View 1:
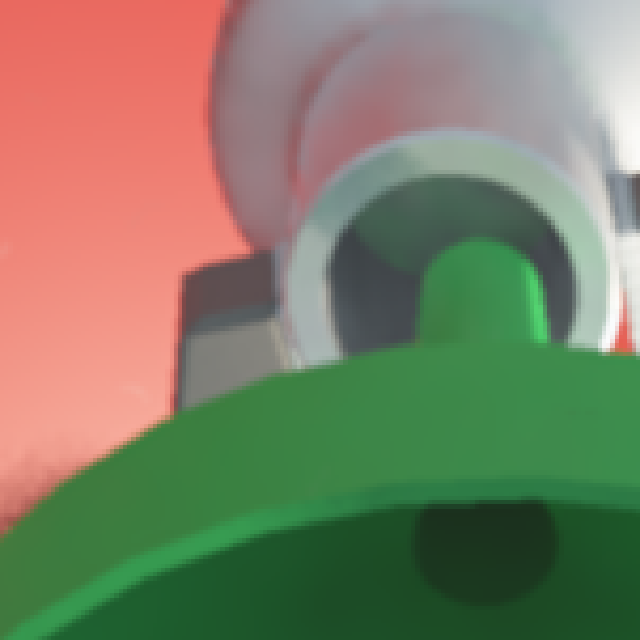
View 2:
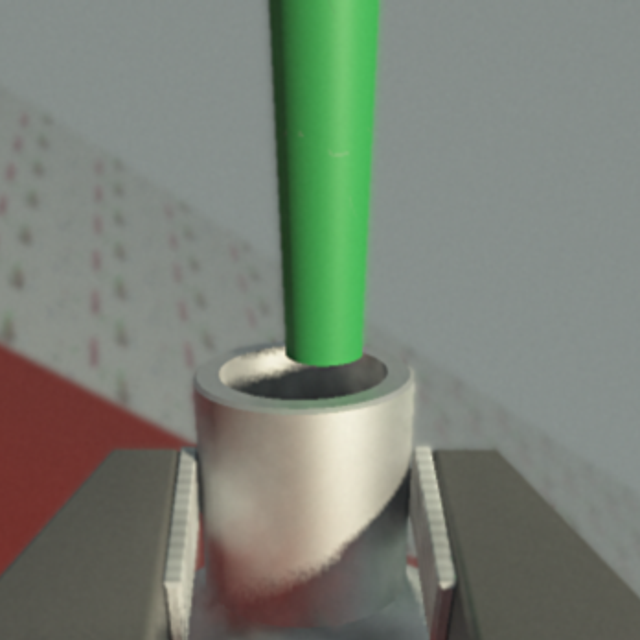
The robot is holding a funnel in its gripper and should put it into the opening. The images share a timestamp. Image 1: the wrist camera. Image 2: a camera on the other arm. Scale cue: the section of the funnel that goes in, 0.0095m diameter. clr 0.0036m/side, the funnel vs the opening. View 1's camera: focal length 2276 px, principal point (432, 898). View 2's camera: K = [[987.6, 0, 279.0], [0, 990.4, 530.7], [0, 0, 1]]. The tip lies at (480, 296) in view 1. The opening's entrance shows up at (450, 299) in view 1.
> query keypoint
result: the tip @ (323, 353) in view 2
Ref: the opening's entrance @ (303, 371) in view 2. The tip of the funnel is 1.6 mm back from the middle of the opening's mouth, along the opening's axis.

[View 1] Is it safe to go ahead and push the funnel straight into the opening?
Yes. It's lined up and straight, so slide it straight in.
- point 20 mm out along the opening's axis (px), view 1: (449, 443)
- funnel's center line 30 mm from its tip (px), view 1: (485, 529)
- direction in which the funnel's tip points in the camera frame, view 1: [0.01, -0.63, 0.78]
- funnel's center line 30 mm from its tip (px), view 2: (323, 9)
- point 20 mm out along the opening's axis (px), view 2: (300, 156)
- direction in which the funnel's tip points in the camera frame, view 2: [0.02, 0.88, 0.47]
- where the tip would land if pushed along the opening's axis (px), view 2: (323, 369)
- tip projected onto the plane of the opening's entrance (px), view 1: (479, 286)
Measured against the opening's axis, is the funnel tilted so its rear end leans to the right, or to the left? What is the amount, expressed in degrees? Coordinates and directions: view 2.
0 degrees
